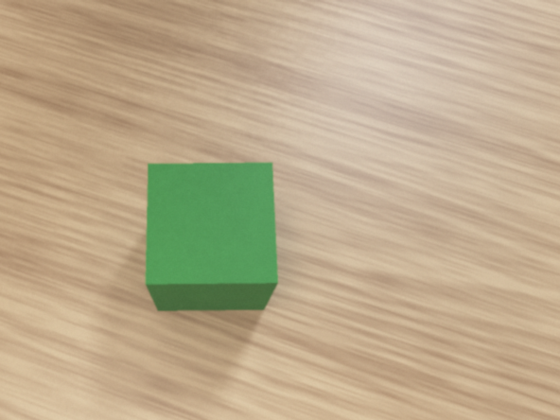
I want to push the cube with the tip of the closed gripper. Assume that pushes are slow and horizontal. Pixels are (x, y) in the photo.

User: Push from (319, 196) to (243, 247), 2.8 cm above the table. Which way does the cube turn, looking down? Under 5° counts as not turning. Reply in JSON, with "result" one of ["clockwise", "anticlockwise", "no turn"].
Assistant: {"result": "clockwise"}
